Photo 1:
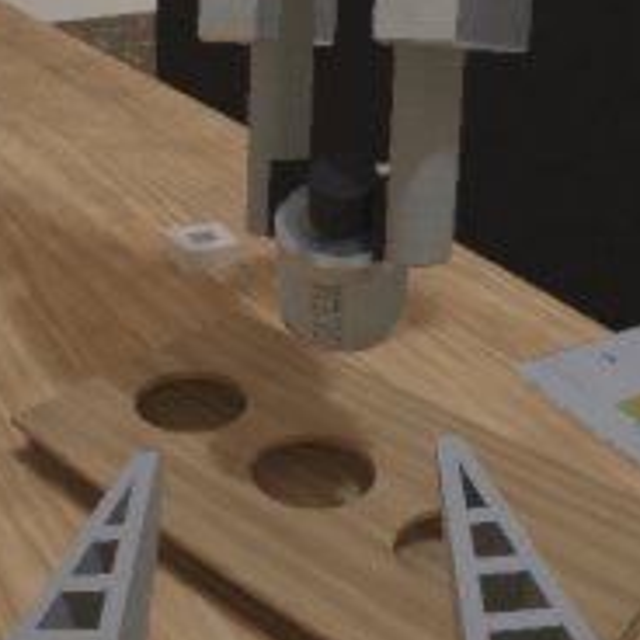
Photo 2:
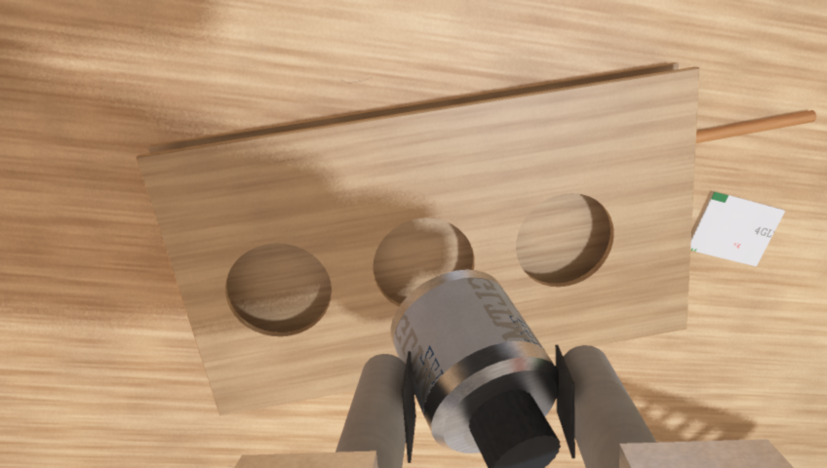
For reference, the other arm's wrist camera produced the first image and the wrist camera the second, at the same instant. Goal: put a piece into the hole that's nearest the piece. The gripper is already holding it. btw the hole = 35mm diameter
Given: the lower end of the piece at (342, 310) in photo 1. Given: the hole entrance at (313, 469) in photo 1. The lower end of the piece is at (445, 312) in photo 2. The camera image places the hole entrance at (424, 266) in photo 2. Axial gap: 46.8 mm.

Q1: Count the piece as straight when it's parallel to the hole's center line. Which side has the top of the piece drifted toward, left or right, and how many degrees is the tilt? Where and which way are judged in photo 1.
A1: Left, 2°
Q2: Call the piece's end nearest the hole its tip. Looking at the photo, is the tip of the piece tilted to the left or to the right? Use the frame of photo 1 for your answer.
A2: To the right.
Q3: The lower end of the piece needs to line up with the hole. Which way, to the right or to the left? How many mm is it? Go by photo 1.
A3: left, 5 mm
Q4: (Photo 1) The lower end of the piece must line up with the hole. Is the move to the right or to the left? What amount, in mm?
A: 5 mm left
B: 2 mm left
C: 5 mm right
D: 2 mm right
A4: A
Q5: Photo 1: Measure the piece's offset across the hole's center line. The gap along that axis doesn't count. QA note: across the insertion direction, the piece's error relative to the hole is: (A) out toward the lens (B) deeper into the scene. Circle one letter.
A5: B
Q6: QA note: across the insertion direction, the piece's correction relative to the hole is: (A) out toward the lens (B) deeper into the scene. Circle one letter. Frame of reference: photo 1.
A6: A
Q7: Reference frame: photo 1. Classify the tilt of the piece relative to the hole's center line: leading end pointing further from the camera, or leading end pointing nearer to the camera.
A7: further
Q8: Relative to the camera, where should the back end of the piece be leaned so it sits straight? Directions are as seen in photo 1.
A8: Away from the camera
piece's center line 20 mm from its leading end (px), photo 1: (342, 255)
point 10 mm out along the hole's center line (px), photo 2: (428, 278)
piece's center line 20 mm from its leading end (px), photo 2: (476, 368)
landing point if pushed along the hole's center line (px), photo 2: (422, 244)
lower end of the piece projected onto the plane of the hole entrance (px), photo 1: (333, 458)
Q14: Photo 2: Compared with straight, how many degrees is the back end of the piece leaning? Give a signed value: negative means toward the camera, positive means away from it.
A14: +19°
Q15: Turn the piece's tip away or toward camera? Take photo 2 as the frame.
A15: away
